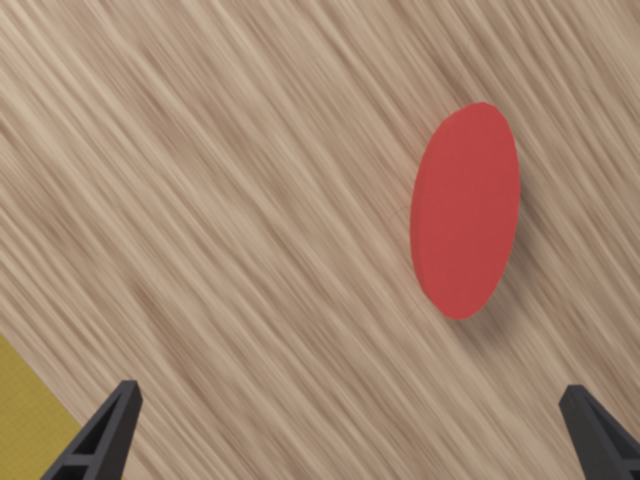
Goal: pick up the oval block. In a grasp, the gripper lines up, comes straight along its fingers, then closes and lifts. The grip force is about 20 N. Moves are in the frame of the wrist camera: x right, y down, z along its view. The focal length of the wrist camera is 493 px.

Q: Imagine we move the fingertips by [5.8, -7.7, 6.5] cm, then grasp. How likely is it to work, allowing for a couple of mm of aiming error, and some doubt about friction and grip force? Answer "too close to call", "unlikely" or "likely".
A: unlikely
